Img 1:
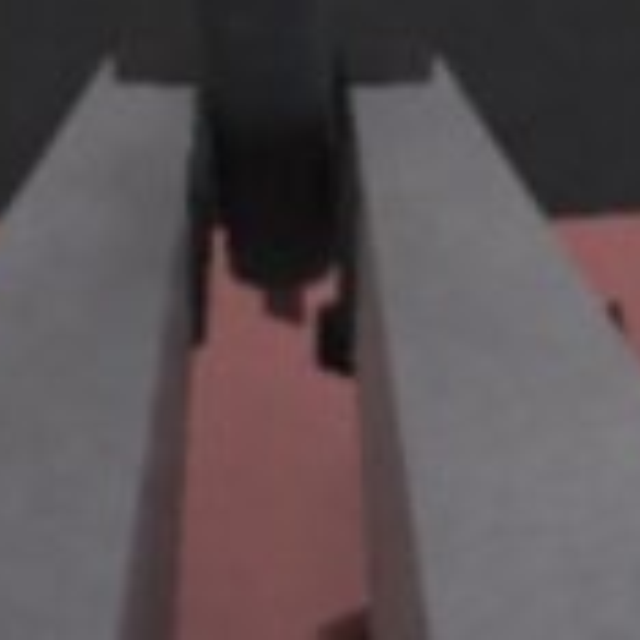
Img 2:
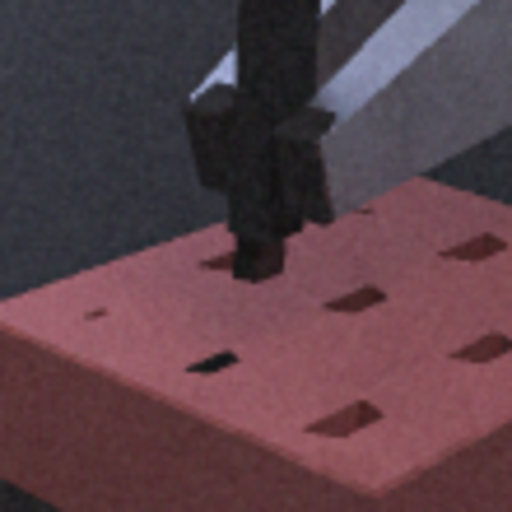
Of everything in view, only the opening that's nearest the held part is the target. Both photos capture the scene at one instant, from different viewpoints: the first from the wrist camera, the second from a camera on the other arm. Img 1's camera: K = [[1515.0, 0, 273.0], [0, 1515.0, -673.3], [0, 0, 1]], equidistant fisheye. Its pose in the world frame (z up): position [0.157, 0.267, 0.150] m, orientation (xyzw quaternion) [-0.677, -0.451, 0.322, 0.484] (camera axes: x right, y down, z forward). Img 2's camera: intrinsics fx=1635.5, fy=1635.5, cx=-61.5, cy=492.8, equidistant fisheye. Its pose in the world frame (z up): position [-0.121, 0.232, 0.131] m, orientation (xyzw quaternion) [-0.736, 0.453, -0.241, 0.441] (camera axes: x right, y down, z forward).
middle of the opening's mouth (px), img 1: [337, 336]
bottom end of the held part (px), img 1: [284, 285]
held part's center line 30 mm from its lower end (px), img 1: [266, 45]
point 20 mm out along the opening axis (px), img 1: [343, 209]
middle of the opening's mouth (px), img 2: [214, 363]
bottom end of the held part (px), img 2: [261, 274]
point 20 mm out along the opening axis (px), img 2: [218, 236]
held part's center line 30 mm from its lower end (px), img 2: [275, 74]
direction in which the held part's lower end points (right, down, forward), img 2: [0.02, 0.85, 0.53]
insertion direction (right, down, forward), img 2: [0.04, 0.87, 0.49]
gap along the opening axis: 14.5 mm
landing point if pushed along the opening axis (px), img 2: [257, 365]
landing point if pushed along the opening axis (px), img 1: [283, 373]
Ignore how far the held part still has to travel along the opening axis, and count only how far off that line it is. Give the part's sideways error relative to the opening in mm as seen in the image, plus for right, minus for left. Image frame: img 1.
-4.7 mm
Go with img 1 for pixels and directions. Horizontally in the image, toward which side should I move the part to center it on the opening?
The right.
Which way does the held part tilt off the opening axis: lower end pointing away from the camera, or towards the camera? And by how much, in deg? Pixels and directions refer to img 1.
0.0°
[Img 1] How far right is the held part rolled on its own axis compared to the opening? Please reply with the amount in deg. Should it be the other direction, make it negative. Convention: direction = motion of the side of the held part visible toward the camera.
0.0
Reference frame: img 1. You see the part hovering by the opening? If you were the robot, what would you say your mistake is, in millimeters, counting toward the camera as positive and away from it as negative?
+4.3 mm
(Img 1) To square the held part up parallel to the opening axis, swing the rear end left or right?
right
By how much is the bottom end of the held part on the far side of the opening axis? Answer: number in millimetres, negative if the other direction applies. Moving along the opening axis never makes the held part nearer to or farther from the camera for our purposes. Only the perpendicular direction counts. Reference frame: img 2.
-0.1
